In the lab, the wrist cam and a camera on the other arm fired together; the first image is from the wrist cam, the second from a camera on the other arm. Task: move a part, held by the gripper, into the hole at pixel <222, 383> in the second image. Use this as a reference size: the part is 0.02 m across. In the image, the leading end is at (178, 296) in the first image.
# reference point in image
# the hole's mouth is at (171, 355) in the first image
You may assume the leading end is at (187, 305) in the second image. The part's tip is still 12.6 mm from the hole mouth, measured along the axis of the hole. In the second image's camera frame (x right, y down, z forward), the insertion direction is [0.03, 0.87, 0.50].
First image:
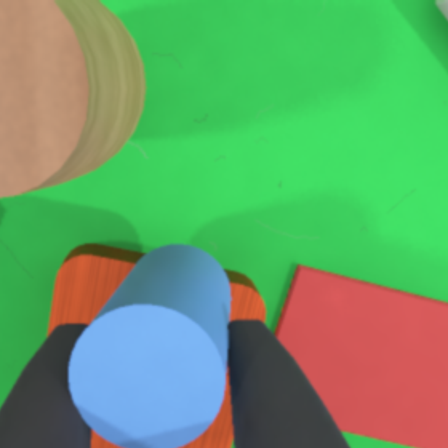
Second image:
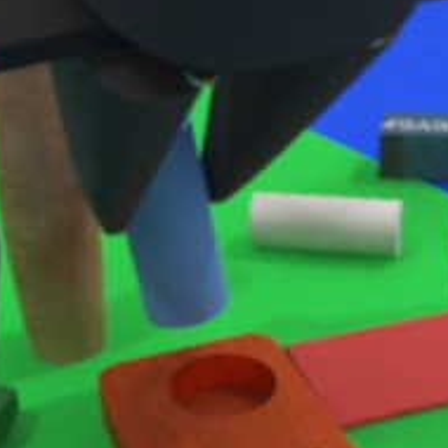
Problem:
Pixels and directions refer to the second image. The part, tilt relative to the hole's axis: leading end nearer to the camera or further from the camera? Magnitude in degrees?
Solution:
1° further
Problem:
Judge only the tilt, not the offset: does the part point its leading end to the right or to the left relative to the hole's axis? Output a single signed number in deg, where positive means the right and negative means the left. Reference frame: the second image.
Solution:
8
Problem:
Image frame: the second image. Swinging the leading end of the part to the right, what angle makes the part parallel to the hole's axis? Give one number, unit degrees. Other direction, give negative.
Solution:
-8
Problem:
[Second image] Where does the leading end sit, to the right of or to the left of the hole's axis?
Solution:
left
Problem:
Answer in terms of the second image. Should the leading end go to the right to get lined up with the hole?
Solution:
yes
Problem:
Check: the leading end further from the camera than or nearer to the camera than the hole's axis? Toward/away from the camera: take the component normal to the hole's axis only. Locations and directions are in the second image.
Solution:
further
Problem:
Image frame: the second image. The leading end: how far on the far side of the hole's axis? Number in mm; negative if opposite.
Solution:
15.4
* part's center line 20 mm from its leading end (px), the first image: (167, 325)
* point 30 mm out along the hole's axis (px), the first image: (175, 417)
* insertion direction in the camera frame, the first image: [-0.03, -0.39, 0.92]
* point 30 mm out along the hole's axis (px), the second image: (216, 270)
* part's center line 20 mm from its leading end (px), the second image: (170, 231)
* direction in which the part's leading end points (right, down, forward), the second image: [0.16, 0.85, 0.51]
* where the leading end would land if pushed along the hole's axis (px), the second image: (190, 349)
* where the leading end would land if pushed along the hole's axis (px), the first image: (176, 279)
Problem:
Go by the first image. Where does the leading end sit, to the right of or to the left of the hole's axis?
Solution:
right
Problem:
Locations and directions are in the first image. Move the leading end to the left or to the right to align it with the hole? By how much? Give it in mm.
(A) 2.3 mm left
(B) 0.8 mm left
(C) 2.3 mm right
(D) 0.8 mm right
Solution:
A
